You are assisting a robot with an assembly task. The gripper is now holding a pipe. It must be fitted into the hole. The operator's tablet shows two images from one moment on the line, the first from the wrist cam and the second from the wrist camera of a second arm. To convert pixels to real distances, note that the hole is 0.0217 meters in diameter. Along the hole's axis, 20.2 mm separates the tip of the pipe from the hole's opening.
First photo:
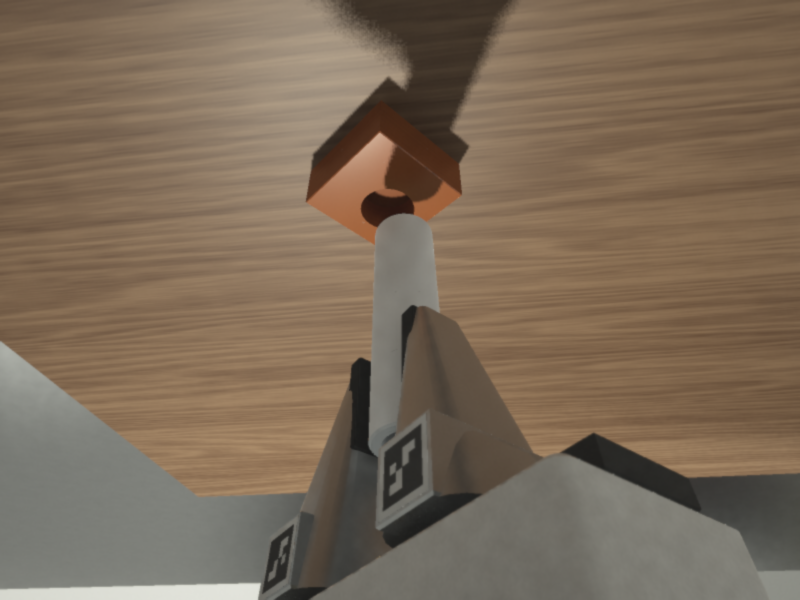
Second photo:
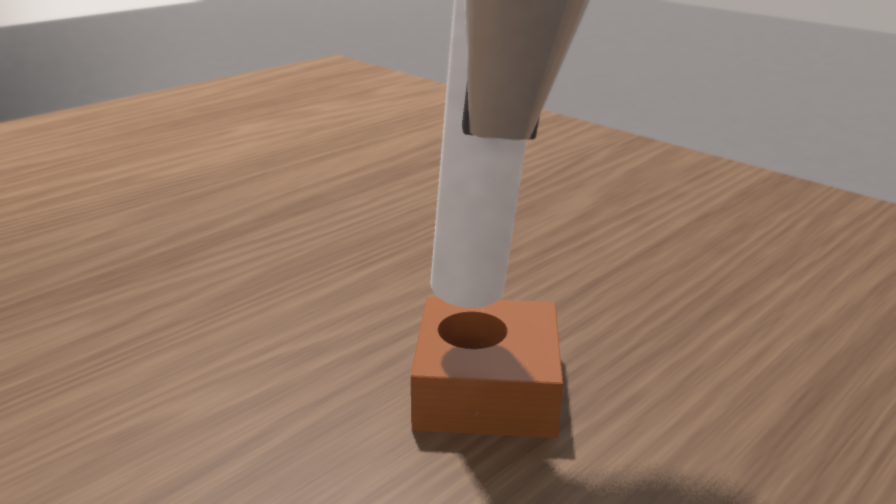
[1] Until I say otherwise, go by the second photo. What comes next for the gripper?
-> Swing the pipe's rear end 4° left and 7° away from the camera, pivoting on its tip. Shift the pipe 2 mm right and 8 mm away from the camera. Then slide it straight in.
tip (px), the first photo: [403, 237]
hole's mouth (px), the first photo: [387, 209]
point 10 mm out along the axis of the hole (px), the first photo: [387, 227]
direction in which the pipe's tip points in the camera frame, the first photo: [-0.02, -0.69, 0.73]
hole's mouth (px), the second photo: [472, 329]
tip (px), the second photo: [467, 284]
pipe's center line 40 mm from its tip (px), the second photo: [481, 161]
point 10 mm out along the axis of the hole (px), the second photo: [473, 301]
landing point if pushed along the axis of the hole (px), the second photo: [466, 343]
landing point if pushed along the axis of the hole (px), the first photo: [403, 200]
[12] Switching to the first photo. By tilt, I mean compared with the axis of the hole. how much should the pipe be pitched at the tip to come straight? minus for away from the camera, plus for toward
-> +8°
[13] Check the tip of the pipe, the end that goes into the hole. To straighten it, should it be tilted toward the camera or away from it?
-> Toward the camera
